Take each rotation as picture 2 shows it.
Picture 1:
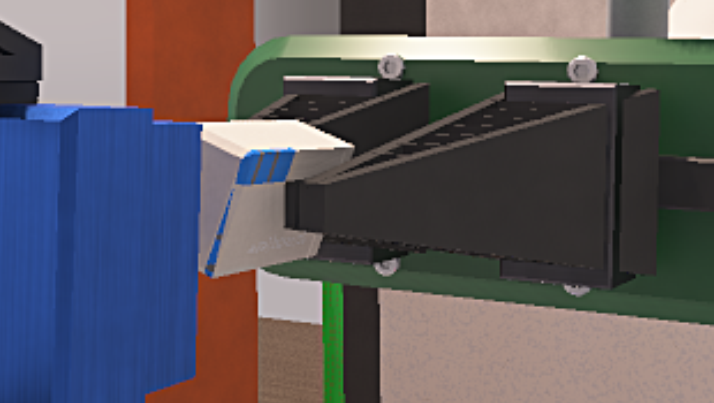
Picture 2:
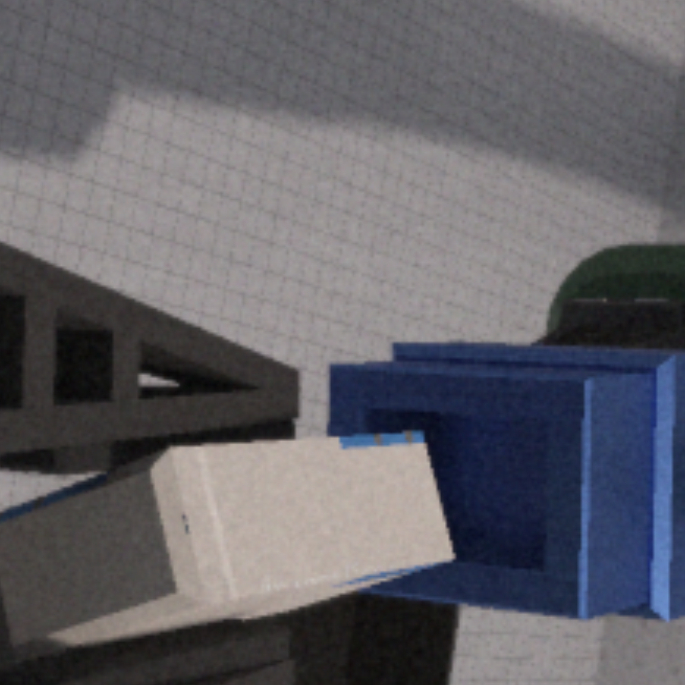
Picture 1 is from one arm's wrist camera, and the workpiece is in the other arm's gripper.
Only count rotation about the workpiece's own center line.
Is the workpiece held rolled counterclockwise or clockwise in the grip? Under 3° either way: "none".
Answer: Counterclockwise
